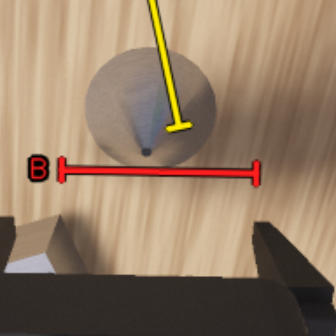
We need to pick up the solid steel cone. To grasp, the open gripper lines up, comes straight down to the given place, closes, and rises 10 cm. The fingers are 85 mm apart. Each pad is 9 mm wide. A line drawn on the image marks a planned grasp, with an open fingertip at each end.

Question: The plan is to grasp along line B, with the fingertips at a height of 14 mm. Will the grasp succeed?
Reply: No.
